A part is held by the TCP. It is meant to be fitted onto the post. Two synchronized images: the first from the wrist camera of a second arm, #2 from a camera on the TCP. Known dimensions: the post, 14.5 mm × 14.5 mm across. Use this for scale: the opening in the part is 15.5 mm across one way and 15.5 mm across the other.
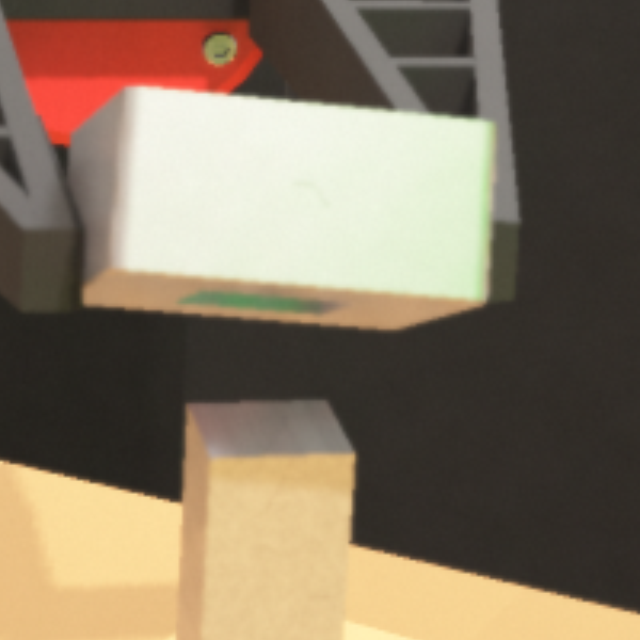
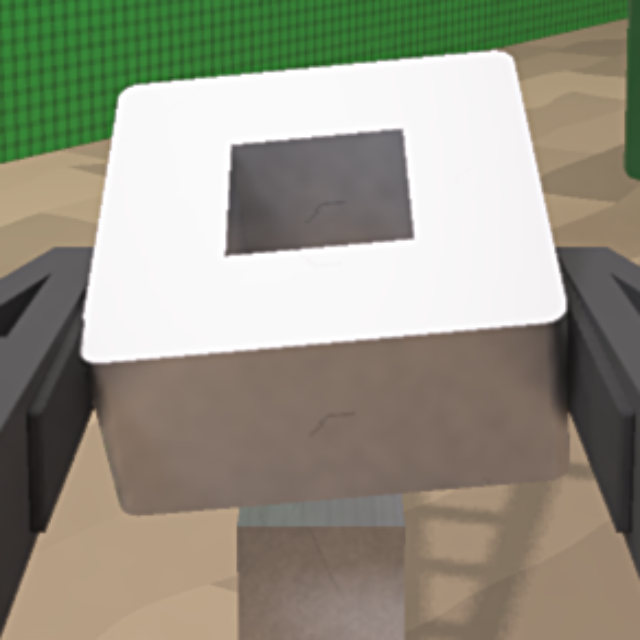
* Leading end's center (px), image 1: [263, 303]
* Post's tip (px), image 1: [269, 428]
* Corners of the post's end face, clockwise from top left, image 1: [187, 403], [325, 399], [354, 453], [210, 458]
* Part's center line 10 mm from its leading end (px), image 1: [270, 203]
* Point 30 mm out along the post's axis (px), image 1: [285, 144]
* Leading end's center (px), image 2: [338, 341]
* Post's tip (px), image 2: [321, 489]
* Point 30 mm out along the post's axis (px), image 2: [321, 169]
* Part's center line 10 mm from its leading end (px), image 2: [327, 257]
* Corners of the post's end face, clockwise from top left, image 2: [245, 457], [397, 457], [405, 525], [236, 525]
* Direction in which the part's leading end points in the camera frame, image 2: [0.10, 0.83, 0.54]
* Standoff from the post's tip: 13.8 mm
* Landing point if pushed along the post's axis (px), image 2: [338, 485]
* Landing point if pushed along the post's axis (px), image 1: [256, 432]
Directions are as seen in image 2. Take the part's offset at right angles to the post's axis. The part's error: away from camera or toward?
Away from the camera.
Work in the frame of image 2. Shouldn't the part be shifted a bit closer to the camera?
Yes
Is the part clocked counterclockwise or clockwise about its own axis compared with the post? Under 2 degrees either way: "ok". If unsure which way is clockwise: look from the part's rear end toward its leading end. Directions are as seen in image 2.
ok
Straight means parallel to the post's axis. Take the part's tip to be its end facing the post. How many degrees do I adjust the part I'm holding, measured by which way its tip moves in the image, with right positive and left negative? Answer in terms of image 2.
-6°
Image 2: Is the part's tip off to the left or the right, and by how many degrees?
The right, 6°
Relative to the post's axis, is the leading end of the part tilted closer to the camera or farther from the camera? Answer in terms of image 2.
Farther
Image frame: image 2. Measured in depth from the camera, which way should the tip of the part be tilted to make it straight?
Toward the camera
